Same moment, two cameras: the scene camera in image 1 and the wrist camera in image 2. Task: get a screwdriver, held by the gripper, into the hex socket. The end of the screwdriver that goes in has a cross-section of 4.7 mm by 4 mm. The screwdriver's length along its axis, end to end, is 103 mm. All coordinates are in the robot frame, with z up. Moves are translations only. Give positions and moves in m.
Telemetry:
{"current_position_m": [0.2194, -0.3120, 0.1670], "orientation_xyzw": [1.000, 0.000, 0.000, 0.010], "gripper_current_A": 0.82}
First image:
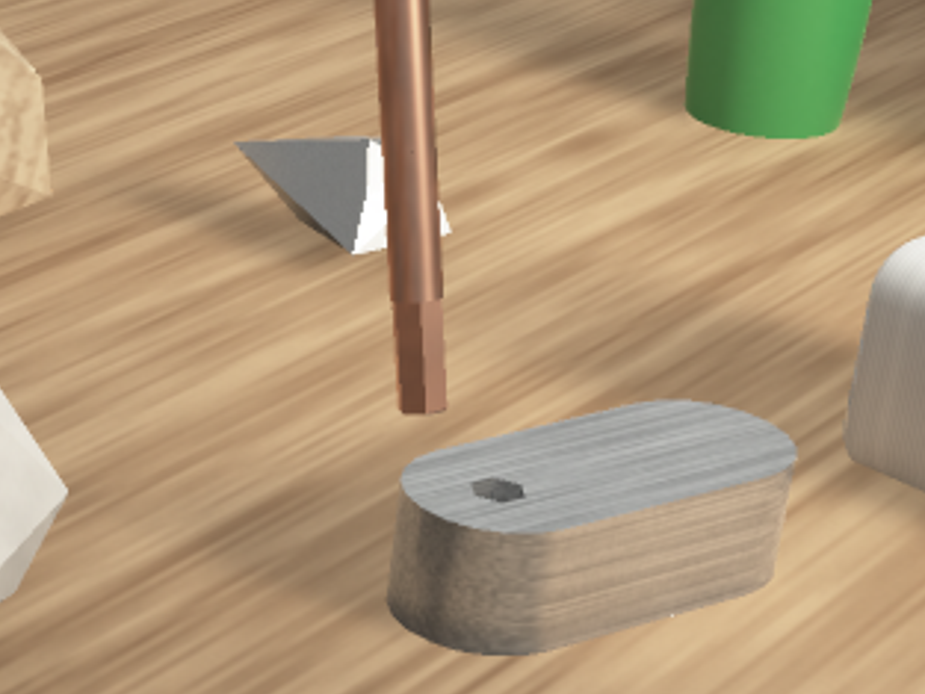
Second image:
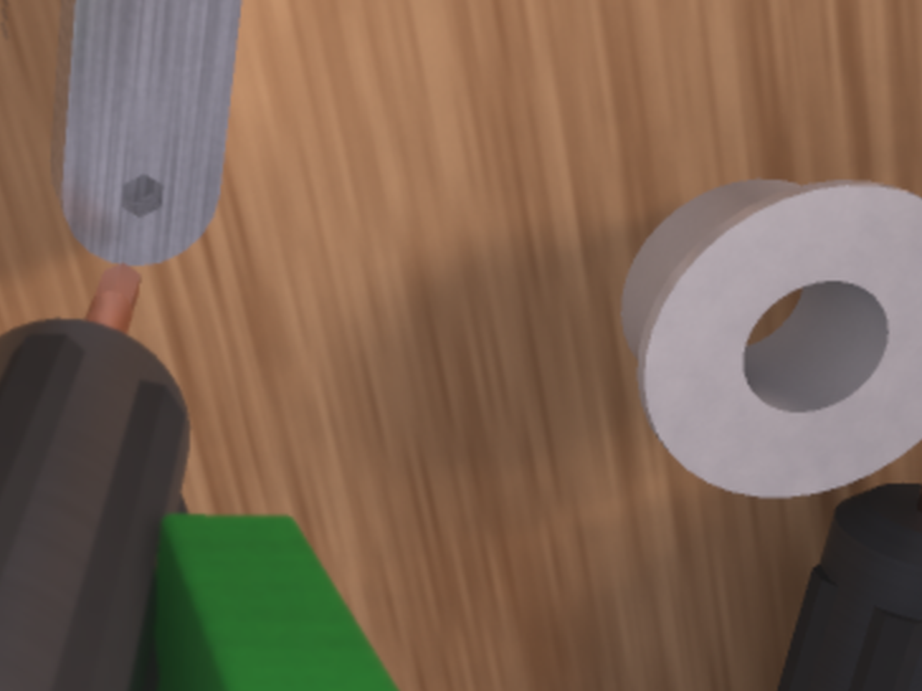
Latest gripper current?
0.82 A
